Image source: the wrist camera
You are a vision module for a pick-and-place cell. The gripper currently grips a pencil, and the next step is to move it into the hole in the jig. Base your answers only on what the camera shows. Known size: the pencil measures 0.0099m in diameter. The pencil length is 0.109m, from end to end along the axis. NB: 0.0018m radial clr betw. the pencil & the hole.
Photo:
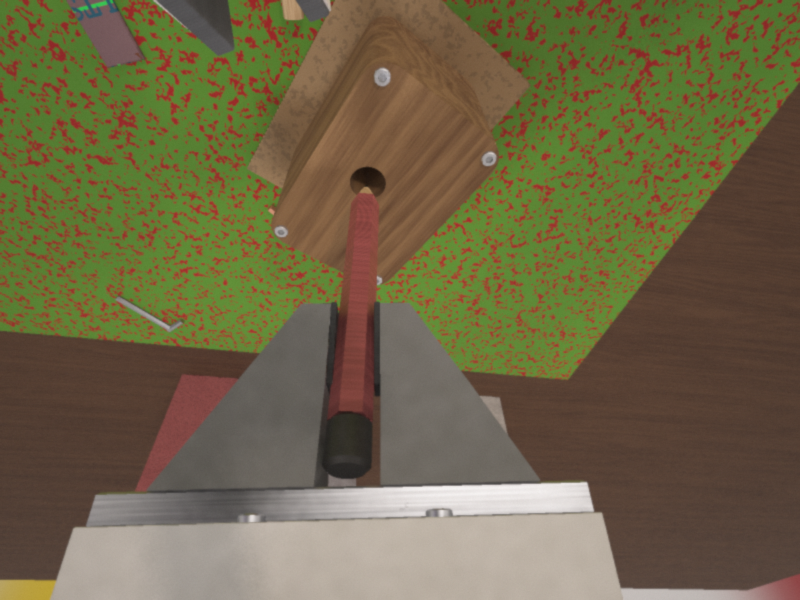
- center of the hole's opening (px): (367, 183)
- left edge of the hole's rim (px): (349, 181)
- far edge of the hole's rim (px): (366, 199)
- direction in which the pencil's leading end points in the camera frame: [-0.02, -0.71, 0.71]
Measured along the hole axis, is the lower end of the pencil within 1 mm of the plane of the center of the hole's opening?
yes
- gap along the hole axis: 0.2 mm
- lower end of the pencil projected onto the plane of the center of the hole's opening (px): (366, 185)
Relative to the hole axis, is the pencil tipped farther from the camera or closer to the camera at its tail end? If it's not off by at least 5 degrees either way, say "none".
none
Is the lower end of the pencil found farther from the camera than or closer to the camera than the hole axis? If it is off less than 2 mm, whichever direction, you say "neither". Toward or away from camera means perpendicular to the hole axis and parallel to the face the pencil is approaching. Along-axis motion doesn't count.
neither
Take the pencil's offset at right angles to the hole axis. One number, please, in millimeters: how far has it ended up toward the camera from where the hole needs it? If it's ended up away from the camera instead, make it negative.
-1.1 mm
